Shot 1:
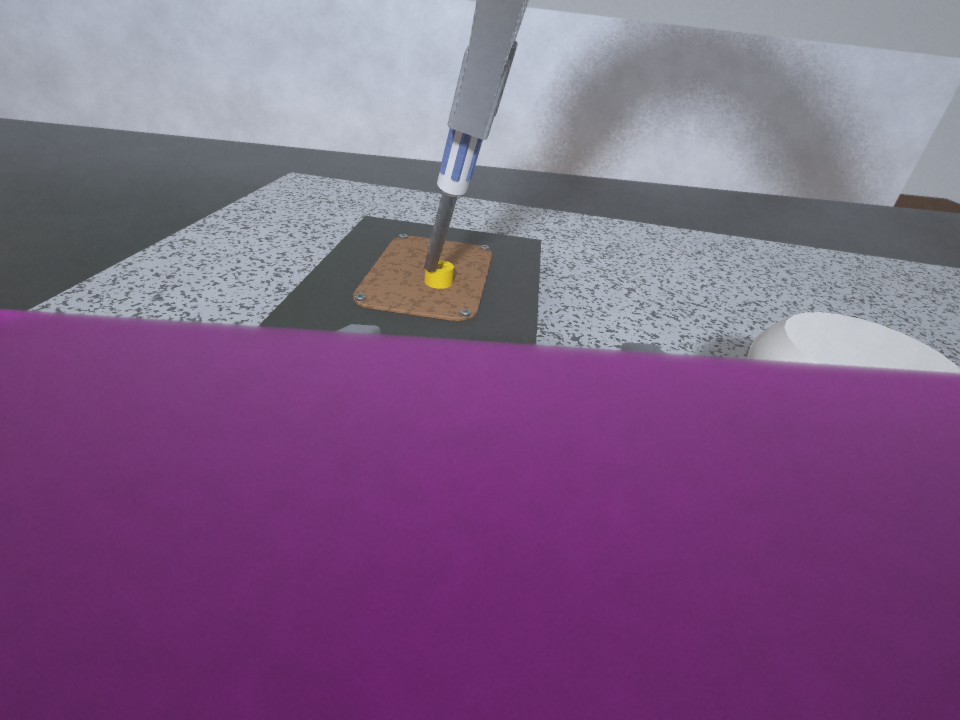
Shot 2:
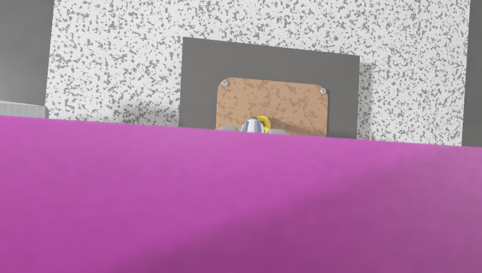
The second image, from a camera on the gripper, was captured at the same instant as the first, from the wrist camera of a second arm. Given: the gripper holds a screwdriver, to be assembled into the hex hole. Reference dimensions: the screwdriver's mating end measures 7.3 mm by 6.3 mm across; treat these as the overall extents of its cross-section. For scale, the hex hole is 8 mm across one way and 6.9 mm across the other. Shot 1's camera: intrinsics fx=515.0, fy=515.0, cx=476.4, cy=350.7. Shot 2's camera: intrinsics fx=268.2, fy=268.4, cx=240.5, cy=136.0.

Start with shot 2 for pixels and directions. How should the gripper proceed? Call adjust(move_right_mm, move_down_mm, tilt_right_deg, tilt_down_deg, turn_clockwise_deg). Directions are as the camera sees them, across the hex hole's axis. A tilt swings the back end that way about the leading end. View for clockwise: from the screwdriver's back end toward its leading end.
adjust(6.9, 4.1, 13, -11, 0)
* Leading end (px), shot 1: [430, 268]
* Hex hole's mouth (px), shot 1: [439, 265]
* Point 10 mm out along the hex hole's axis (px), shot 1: [440, 247]
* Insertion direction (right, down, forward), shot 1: [-0.10, 0.83, 0.54]
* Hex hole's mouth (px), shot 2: [261, 125]
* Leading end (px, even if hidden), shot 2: [253, 120]
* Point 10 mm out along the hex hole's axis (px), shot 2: [264, 124]
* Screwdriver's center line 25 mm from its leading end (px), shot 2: [253, 124]
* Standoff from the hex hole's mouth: 0.0010 m
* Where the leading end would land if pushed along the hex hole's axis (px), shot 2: [253, 120]
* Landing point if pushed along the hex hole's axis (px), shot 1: [430, 270]
